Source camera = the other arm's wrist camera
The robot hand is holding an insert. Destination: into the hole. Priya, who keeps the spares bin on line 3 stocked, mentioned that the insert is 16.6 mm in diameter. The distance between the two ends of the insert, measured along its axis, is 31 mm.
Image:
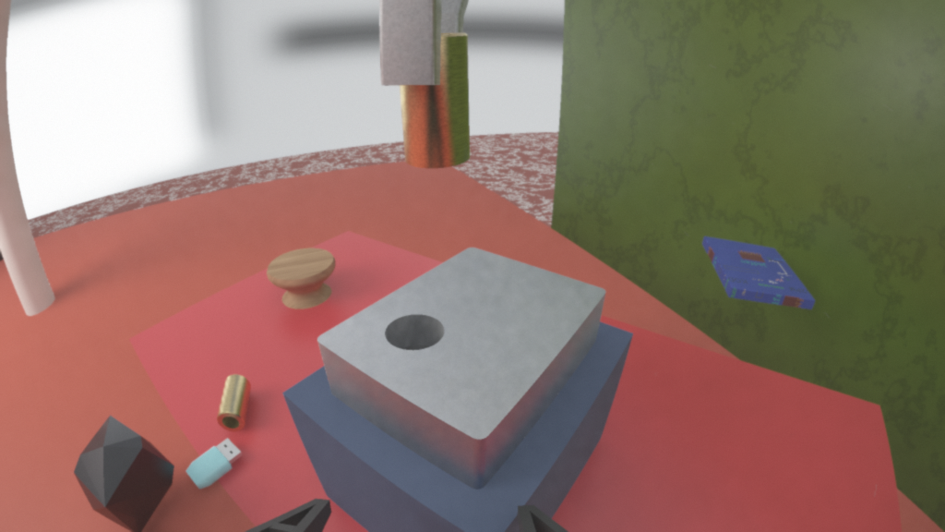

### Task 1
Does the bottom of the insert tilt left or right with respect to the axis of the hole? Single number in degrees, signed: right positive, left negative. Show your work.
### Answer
Bottom at (437, 157)
10 mm back along its center line: (435, 119)
If it were straight, that would be at (437, 118)
The difference has a component of 1.6 px left
At about 4.04 px/mm, that's 1.6 / 4.04 = 0.4 mm
Its back end leans asin(0.4 / 10) = 2° that way, so its bottom points right
Answer: 2

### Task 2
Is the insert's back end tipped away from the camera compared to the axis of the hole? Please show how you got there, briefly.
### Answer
Bottom at (437, 157)
10 mm back along its center line: (435, 119)
If it were straight, that would be at (437, 118)
The difference has a component of 0.5 px toward the camera
At about 0.53 px/mm, that's 0.5 / 0.53 = 0.9 mm
Its back end leans asin(0.9 / 10) = 5° that way, so its bottom points away from the camera
Answer: No

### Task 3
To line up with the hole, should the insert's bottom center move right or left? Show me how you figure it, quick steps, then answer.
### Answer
Bottom at (437, 157), hole at (414, 331)
Gap along the axis ≈ 55.2 mm
Pushed straight in, it lands at (442, 333)
Its miss has a component of 27.7 px right
Scale that way ≈ 3.16 px/mm
Offset = 27.7 / 3.16 = 8.8 mm
Answer: Left

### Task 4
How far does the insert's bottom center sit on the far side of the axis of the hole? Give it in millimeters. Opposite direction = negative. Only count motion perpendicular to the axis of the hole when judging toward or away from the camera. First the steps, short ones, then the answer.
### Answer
Bottom at (437, 157), hole at (414, 331)
Gap along the axis ≈ 55.2 mm
Pushed straight in, it lands at (442, 333)
Its miss has a component of 3.6 px toward the camera
Scale that way ≈ 1.9 px/mm
Offset = 3.6 / 1.9 = 1.9 mm
Answer: -1.9
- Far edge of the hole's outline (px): (414, 314)
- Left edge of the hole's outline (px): (384, 332)
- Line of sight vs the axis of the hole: 53°
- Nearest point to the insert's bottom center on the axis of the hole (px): (403, 157)
